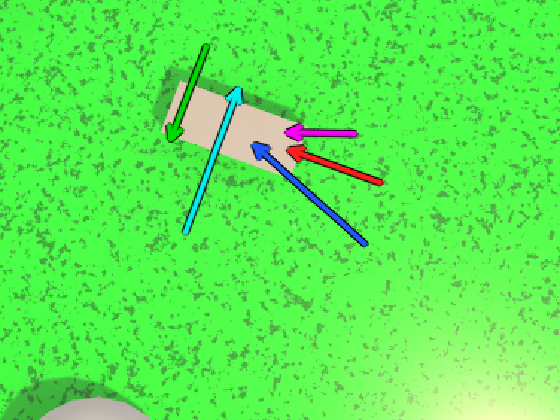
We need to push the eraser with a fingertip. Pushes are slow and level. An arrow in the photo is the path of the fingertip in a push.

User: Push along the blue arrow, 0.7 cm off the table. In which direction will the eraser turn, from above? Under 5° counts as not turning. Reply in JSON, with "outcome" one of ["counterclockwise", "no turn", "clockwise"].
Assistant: {"outcome": "no turn"}
